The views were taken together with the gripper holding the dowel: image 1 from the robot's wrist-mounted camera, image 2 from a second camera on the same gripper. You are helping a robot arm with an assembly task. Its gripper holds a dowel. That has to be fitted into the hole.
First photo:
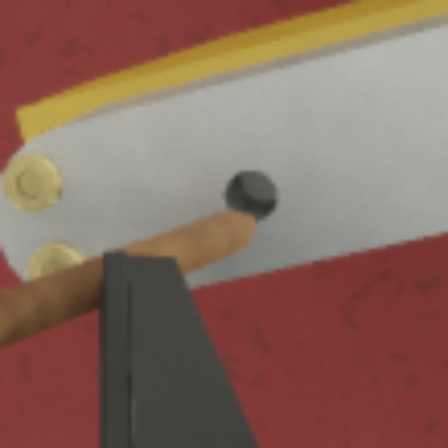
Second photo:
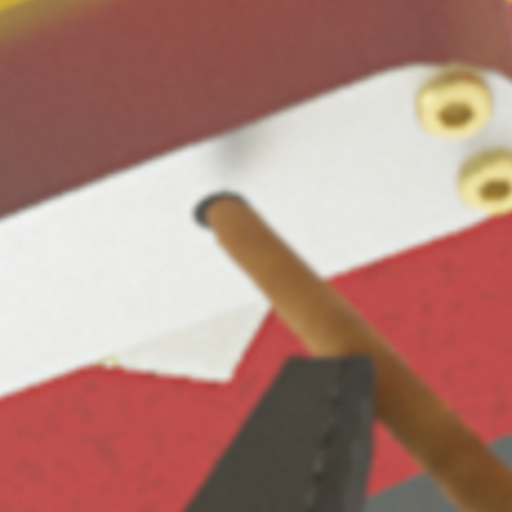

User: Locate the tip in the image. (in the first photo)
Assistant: (246, 225)
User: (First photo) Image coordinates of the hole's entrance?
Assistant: (251, 195)
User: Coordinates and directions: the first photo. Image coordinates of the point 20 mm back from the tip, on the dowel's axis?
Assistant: (117, 274)
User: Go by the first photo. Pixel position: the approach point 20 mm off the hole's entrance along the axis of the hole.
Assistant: (222, 231)
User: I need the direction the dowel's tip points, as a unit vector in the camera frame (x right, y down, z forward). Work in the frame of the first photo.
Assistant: [0.70, -0.21, 0.68]
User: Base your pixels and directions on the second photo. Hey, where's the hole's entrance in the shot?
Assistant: (222, 212)
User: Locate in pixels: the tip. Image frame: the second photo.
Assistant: (221, 211)
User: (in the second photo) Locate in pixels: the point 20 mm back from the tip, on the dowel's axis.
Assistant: (360, 358)
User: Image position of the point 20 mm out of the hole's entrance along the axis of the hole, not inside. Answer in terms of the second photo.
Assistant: (244, 413)
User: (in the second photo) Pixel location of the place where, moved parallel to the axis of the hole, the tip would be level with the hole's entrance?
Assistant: (219, 190)
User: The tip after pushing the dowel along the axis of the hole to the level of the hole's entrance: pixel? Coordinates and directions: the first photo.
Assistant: (249, 221)
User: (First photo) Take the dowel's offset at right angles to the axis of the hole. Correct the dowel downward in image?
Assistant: No
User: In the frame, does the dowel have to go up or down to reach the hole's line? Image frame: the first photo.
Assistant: It has to go up in the frame.
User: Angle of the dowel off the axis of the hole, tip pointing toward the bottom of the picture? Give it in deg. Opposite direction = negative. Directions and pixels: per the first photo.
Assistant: -5
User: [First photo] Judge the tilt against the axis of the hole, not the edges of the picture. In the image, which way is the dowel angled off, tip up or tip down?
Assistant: Tip up
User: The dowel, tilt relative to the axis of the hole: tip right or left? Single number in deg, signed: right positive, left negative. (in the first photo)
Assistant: +26
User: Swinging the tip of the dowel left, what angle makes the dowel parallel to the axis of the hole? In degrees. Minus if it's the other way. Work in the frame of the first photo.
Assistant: +26
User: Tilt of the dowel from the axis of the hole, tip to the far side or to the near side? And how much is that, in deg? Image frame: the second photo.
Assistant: Far side, 8°
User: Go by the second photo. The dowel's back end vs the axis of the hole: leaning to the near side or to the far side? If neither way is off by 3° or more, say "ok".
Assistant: Near side
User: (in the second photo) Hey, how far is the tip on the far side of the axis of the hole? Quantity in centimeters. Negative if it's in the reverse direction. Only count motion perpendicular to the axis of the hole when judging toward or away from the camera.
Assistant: -0.26
